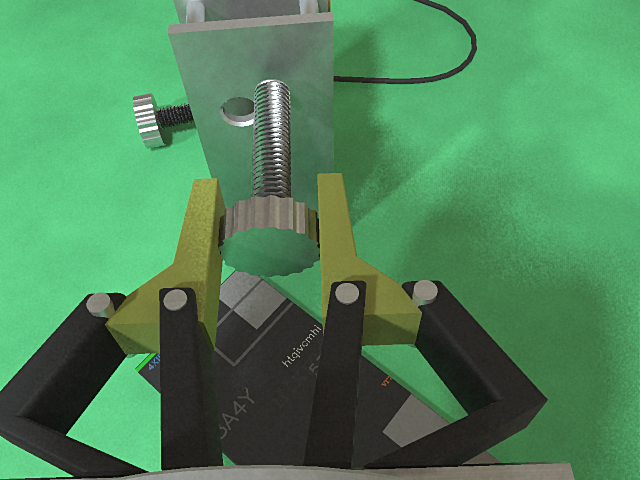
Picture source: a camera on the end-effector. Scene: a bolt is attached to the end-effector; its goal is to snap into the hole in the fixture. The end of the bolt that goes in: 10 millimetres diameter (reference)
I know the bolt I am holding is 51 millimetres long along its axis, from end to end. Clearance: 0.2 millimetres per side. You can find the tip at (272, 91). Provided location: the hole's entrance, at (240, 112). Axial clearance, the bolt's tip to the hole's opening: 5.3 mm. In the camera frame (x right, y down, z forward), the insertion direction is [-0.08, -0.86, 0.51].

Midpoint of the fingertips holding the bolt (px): (270, 194)
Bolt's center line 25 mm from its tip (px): (271, 164)
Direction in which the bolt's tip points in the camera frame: [-0.02, -0.87, 0.50]
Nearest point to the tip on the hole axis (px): (240, 125)
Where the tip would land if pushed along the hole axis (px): (271, 77)
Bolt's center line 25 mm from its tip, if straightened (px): (276, 162)
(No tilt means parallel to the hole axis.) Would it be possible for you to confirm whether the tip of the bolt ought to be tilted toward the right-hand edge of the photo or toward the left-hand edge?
It ought to be tilted toward the left-hand edge.
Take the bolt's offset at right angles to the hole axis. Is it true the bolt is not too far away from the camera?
Yes
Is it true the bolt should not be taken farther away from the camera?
No
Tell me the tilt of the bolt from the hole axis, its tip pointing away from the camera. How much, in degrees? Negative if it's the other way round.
-1.3
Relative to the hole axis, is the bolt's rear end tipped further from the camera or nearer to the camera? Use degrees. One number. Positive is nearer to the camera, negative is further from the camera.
-1.3
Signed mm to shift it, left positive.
9.3 mm
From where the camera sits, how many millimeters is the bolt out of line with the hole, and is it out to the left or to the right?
9.3 mm, to the right
